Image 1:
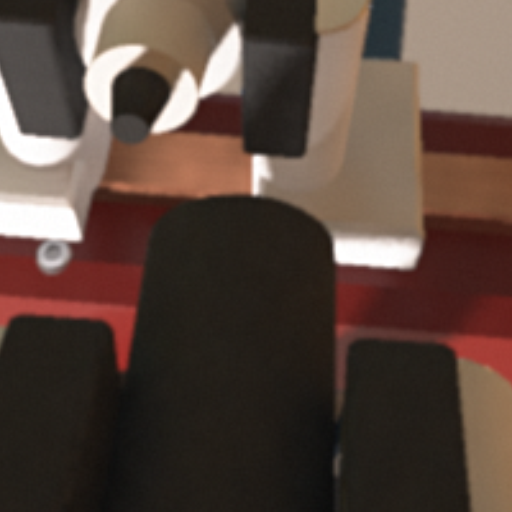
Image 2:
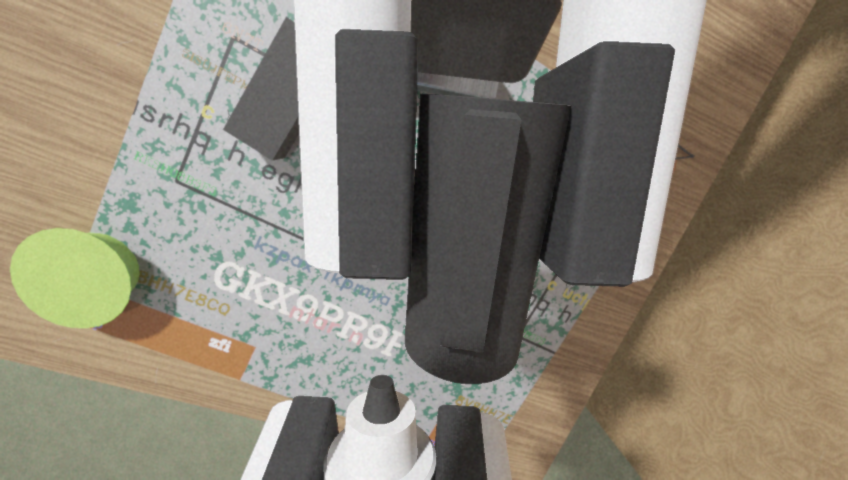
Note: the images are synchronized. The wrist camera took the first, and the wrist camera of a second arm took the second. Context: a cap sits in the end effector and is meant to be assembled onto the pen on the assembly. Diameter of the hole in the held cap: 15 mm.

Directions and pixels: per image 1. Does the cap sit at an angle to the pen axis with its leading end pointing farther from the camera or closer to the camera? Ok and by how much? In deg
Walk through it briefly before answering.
If it were straight, the cap would be seen about 51° from end-on
It's seen about 59° from end-on
Its rear end leans 59 - 51 = 8° farther from the camera, so its leading end points closer to the camera
Answer: 8° closer

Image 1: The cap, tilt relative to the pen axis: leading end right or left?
Left

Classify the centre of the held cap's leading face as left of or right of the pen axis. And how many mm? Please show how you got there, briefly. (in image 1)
Leading end at [242, 246], pen at [129, 129]
Gap along the axis ≈ 10.1 mm
Pushed straight on, it lands at [253, 167]
Its miss has a component of 128.9 px right
Scale that way ≈ 9.71 px/mm
Offset = 128.9 / 9.71 = 13.3 mm
Answer: 13.3 mm right

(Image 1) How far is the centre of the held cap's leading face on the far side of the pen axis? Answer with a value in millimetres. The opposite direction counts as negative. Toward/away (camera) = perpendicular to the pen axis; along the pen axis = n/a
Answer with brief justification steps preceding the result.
Image 1: leading end at [242, 246], pen at [129, 129]
Image 2: leading end at [460, 344], pen at [381, 381]
Let g be the gap along the axis, d the offset away from image 1's camera, and s the offset to the right in image 1
s ≈ 13.3 mm
In image 1 it looks 7.6 mm out along the axis: 0.71 g + 0.7 d - 0.06 s = 7.6
In image 2 it looks 5.2 mm out along the axis: 0.82 g - 0.55 d - 0.16 s = 5.2
Solving: g = 10.1 mm, d = 1.7 mm
Answer: 1.7
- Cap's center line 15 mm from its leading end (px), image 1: [228, 412]
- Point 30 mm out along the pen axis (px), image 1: [42, 415]
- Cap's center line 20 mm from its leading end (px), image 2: [476, 224]
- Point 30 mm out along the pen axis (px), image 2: [383, 211]
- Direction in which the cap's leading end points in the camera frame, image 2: [-0.07, 0.92, 0.38]
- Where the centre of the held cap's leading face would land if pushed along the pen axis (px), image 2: [456, 399]

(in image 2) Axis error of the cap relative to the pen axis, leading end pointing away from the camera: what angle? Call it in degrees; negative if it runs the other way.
8

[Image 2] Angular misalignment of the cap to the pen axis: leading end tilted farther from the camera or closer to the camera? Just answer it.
Farther

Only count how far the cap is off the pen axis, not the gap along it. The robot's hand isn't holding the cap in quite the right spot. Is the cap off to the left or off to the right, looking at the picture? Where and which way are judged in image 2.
It's off to the right.

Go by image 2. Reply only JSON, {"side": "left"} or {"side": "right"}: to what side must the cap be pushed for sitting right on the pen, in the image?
{"side": "left"}
